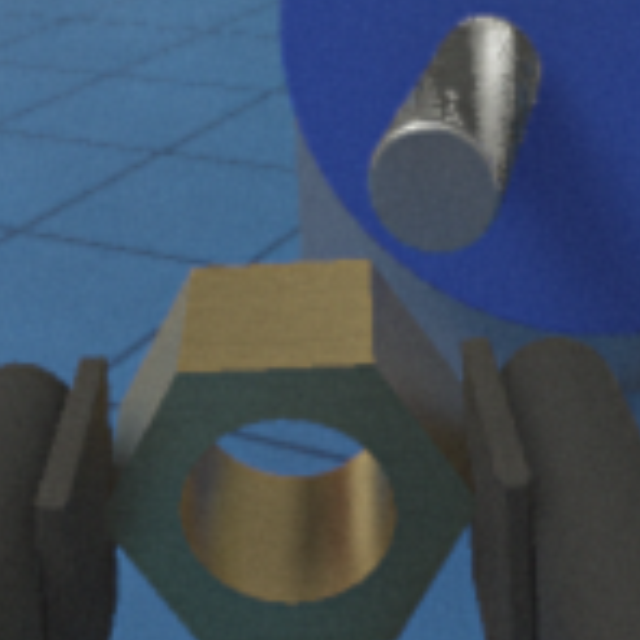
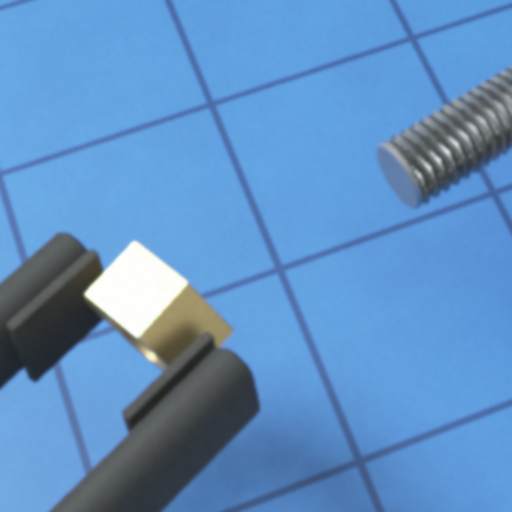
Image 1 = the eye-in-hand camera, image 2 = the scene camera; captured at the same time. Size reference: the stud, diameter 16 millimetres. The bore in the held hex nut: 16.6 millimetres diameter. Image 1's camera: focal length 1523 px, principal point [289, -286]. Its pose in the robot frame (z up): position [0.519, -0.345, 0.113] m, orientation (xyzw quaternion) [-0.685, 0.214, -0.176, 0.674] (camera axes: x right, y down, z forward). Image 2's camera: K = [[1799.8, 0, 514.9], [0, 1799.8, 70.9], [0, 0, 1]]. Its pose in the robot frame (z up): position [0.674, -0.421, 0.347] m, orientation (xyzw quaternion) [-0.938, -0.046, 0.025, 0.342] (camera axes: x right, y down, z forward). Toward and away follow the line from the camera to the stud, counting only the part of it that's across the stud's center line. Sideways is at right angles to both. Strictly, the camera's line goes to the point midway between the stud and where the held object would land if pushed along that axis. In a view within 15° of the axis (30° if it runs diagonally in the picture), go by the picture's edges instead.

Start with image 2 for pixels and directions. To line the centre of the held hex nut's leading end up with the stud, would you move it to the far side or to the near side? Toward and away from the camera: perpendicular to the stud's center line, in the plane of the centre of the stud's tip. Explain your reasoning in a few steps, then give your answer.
Image 2: leading end at [183, 289], stud at [396, 177]
Image 1: leading end at [292, 393], stud at [432, 189]
Let g be the gap along the axis, d the offset away from image 2's camera, and s the offset downward in image 2
s ≈ -3.1 mm
In image 2 it looks 46.9 mm out along the axis: 0.95 g + 0.3 d = 46.9
In image 1 it looks 20.5 mm out along the axis: 0.37 g + 0.92 d + 0.11 s = 20.5
Solving: g = 48.4 mm, d = 3.2 mm
So: near side

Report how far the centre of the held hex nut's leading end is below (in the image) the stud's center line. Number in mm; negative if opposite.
-3.1

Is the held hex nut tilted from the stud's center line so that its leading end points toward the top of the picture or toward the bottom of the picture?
up
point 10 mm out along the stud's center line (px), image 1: [417, 220]
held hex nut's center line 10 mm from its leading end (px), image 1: [289, 478]
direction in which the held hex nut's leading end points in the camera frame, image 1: [0.03, -0.24, 0.97]
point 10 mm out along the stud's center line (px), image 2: [356, 202]
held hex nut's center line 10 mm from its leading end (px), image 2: [147, 327]
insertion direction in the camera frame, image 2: [0.79, -0.47, 0.38]
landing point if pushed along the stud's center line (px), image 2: [384, 167]
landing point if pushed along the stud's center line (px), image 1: [395, 197]

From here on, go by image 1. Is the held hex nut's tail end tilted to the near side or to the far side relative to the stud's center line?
far side

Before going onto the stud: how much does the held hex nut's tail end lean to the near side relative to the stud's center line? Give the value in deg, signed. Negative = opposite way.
-5
